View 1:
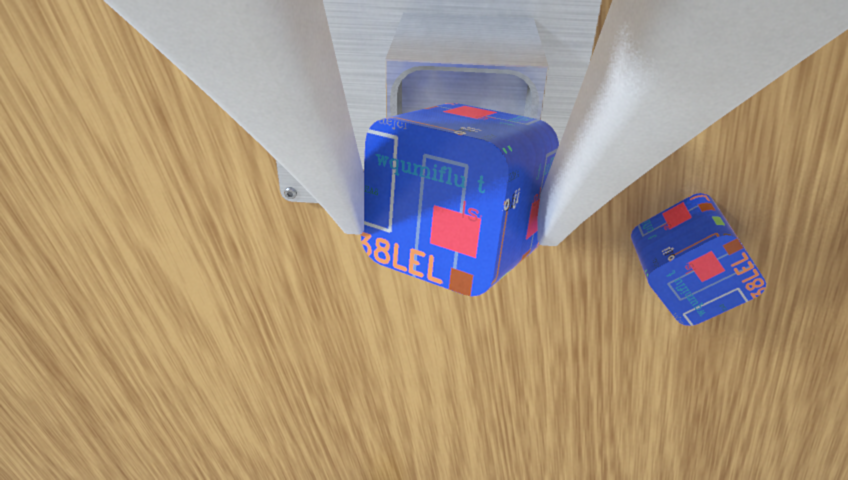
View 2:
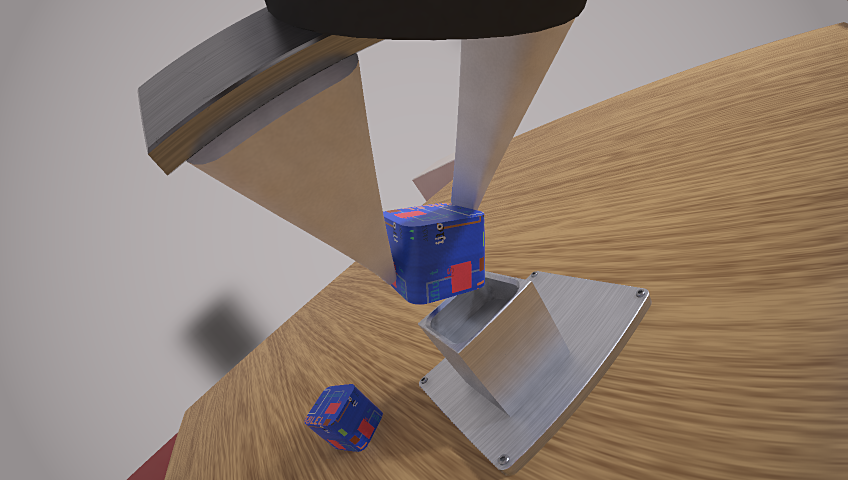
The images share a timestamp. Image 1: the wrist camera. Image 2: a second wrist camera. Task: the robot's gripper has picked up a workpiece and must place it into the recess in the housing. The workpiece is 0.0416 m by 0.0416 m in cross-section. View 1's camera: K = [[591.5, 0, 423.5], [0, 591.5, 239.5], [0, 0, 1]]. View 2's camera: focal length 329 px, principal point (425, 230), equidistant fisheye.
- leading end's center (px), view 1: (486, 178)
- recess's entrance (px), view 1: (461, 138)
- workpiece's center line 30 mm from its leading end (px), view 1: (438, 202)
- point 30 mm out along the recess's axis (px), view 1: (459, 181)
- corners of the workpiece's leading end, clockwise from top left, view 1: (434, 98), (563, 123), (539, 259), (423, 223)
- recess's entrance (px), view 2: (469, 304)
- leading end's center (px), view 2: (433, 281)
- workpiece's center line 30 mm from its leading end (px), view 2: (430, 224)
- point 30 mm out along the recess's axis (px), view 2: (440, 261)
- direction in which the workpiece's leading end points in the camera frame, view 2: [0.06, 0.97, 0.25]
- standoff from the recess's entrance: 23.6 mm
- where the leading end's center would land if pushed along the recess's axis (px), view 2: (457, 313)
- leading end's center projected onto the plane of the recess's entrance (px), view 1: (485, 144)

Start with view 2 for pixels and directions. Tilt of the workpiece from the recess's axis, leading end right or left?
left

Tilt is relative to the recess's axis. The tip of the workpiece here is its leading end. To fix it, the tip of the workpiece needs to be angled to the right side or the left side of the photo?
It needs to be angled to the right side.

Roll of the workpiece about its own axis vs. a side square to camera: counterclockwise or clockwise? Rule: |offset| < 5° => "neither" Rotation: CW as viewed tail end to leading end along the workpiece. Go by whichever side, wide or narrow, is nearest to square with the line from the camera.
counterclockwise

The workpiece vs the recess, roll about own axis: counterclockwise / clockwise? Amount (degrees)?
0.0°
